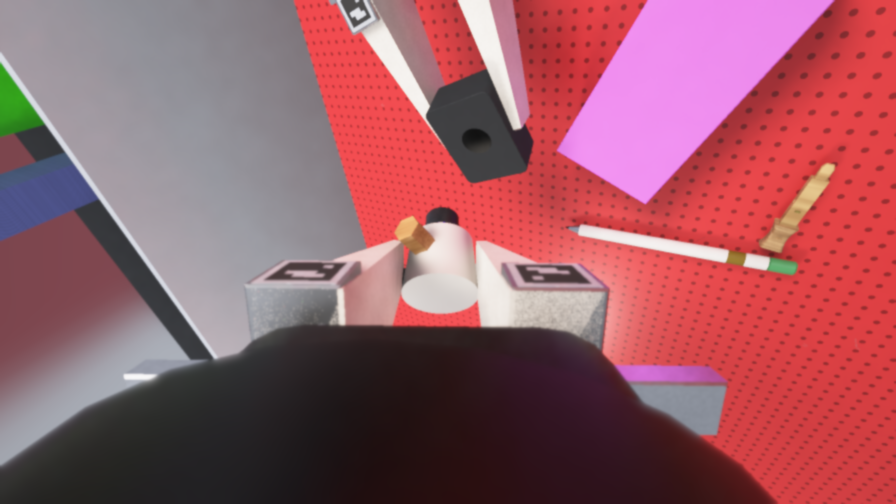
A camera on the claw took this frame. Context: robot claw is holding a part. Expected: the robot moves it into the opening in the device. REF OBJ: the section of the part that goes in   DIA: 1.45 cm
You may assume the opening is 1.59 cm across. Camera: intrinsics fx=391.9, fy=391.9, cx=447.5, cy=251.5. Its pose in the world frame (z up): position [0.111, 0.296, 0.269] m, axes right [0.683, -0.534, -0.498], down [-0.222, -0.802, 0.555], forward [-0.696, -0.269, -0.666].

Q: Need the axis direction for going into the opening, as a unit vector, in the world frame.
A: [0.00, 0.35, -0.94]
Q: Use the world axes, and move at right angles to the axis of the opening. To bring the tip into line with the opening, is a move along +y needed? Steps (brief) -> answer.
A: Move right ≈ 2.5 mm, along [0.54, -0.79, -0.30]
Move farther from the camera ≈ 4.1 mm, along [-0.84, -0.50, -0.19]
y: 2.5 × -0.79 + 4.1 × -0.5 = -4.0 mm
Final answer: no
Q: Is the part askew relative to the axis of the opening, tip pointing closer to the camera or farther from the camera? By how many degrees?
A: 7 degrees farther
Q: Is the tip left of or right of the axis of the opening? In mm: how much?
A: 2.5 mm left
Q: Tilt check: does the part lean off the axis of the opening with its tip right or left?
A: left
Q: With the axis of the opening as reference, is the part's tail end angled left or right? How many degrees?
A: 14 degrees right
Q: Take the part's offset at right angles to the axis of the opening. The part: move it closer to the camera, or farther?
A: Farther
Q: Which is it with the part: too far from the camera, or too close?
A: Too close to the camera, 4.1 mm.
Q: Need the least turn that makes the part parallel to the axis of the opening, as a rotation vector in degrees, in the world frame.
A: [-8, -13, -5]
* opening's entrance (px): (476, 141)
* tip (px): (442, 217)
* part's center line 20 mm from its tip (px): (441, 254)
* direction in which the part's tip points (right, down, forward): [0.01, -0.80, 0.60]
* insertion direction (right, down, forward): [0.28, -0.80, 0.53]
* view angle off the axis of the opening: 42 degrees
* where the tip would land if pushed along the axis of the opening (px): (474, 133)
